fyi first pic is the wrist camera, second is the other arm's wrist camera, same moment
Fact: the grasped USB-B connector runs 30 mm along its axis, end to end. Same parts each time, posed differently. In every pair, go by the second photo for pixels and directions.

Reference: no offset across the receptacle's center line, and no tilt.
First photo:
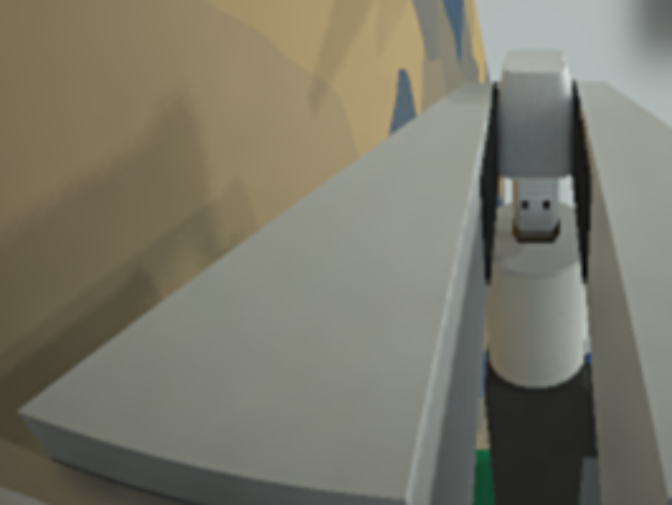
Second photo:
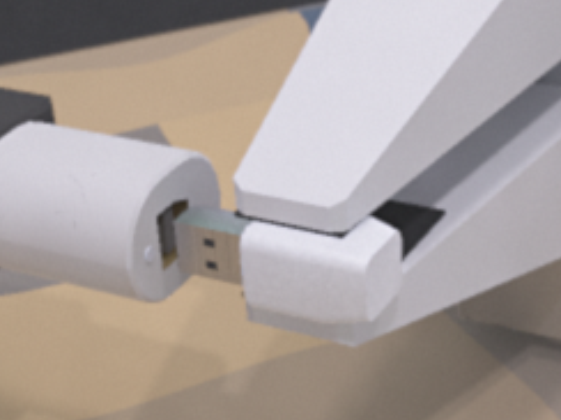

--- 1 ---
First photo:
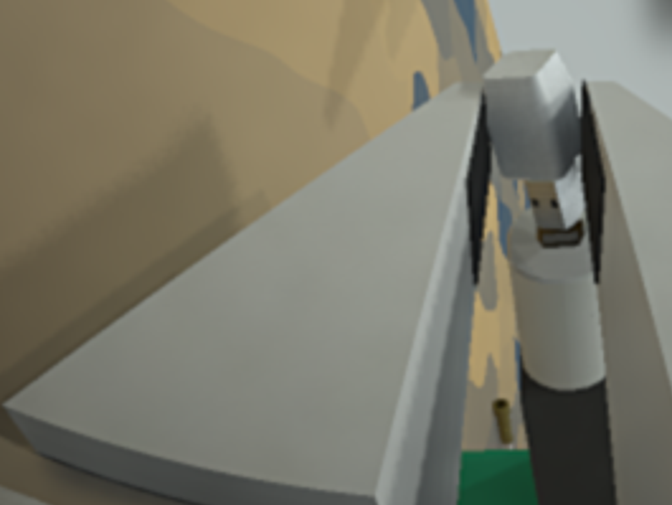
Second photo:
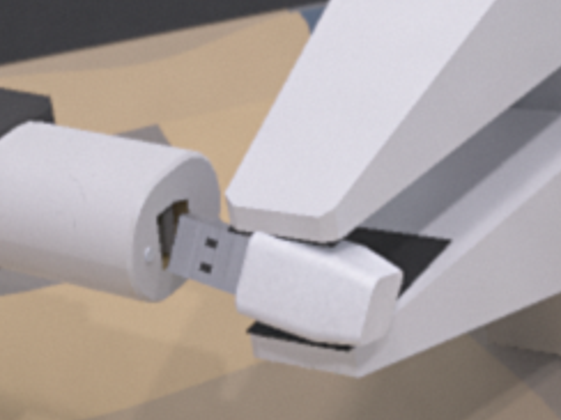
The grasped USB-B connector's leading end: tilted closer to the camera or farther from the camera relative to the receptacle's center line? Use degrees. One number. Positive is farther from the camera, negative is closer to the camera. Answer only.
-5
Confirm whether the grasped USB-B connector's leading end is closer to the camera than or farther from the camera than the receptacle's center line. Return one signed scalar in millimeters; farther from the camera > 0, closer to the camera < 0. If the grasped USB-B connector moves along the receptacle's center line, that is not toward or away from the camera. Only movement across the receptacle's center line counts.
-1.3
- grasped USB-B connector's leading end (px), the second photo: (185, 240)

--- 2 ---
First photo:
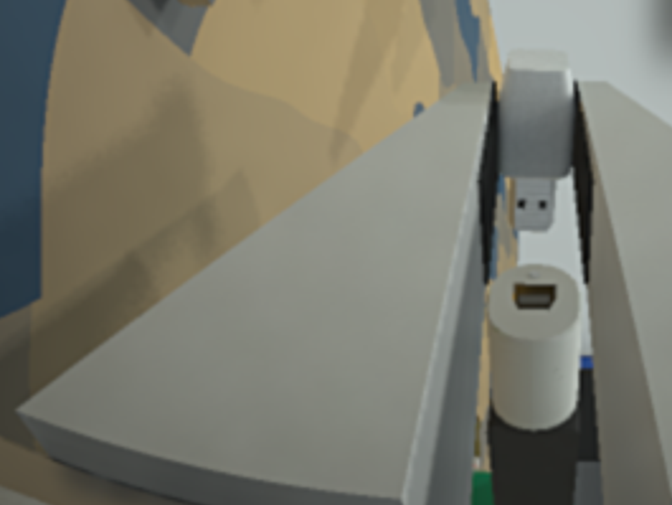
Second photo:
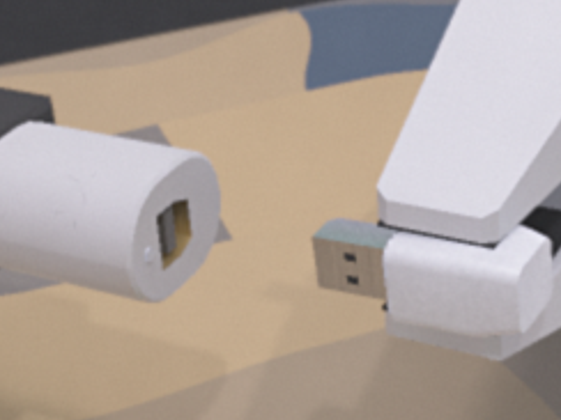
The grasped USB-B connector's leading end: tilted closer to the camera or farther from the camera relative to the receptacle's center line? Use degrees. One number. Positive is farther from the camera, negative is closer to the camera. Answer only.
+3
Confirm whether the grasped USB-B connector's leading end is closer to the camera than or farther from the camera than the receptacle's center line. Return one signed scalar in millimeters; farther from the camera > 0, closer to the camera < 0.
+3.6
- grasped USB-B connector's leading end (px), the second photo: (327, 248)

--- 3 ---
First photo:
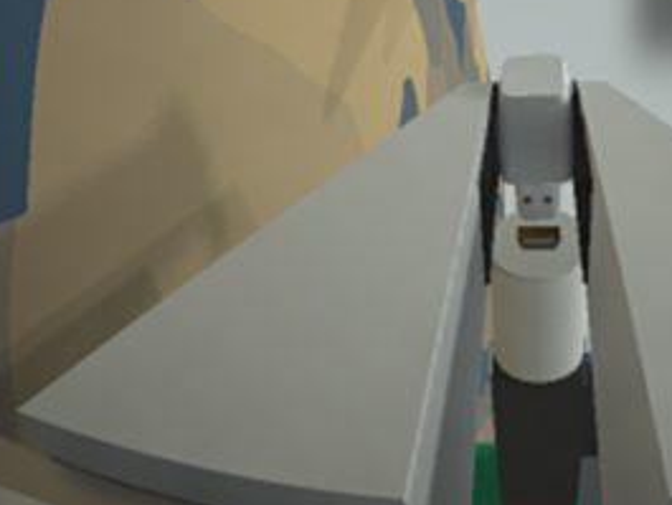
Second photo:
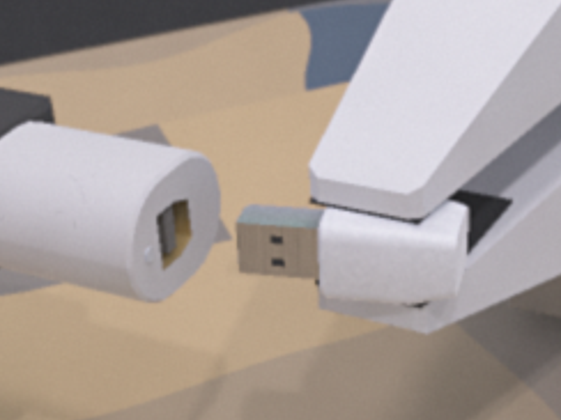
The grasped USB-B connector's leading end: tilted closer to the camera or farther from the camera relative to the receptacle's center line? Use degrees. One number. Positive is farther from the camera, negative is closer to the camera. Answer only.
-13
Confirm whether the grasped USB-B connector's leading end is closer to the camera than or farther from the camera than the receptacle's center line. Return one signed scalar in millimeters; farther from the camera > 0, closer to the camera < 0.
+2.4
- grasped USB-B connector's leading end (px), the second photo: (243, 234)
